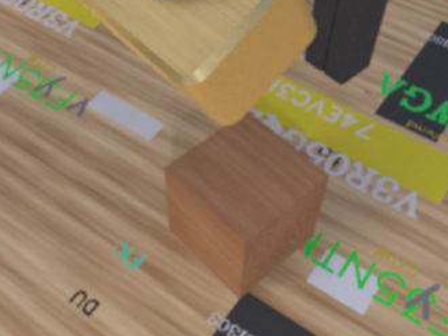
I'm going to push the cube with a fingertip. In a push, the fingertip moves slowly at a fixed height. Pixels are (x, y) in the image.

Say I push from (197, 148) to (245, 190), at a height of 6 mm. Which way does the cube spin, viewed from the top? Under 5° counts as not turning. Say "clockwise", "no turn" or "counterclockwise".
clockwise
